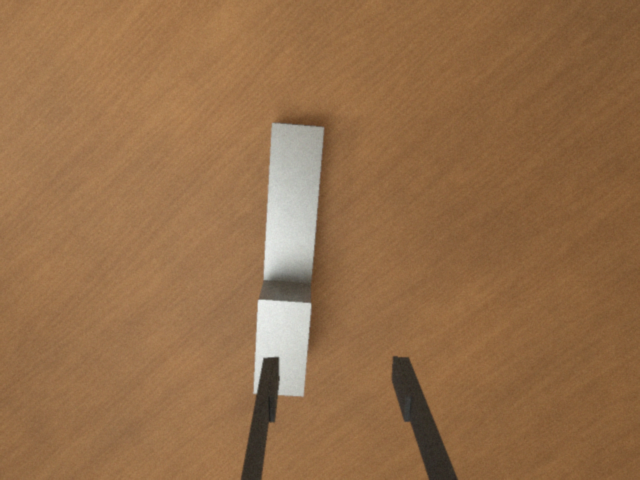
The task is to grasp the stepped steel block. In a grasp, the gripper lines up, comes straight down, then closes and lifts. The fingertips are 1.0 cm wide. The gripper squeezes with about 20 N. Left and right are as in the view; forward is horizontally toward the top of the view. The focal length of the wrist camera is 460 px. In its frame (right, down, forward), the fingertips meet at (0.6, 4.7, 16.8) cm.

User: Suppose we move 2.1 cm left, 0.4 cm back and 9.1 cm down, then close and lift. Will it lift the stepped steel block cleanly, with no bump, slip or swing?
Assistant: Yes

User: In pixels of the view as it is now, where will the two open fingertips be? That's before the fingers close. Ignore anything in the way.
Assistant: (252, 285) and (326, 285)

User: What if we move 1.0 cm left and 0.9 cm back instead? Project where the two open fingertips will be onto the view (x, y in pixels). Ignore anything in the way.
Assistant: (254, 390) and (364, 390)

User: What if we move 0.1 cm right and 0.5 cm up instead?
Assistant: (280, 375) and (396, 375)

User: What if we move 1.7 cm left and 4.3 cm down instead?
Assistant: (247, 317) and (338, 317)

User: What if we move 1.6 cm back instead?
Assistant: (280, 405) and (389, 405)
